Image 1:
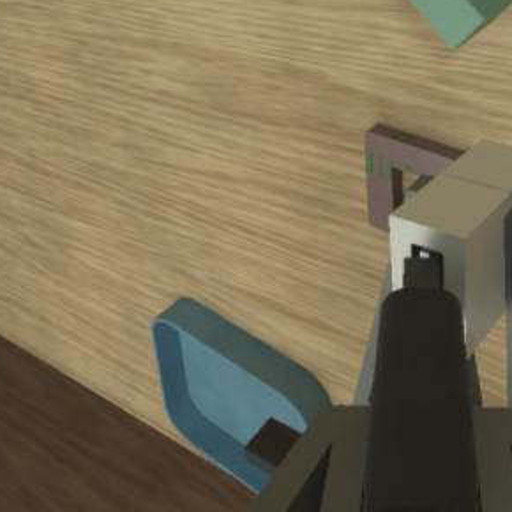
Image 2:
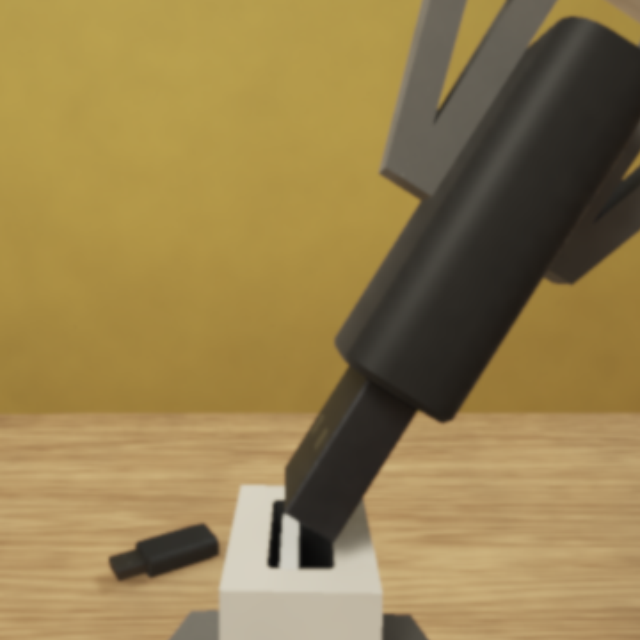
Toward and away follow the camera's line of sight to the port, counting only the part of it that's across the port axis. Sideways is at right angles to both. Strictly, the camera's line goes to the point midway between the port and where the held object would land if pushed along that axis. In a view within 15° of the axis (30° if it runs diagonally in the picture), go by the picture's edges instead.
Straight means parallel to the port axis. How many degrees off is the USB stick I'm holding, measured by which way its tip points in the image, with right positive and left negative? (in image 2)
-32°
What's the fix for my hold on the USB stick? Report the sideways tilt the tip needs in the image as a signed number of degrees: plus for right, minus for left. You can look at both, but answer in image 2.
32°
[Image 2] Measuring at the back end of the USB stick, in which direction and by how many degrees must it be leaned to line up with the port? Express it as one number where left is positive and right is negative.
+32°
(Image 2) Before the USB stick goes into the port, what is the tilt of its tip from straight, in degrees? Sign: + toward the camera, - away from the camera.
+7°
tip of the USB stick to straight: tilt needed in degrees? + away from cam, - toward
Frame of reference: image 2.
+7°
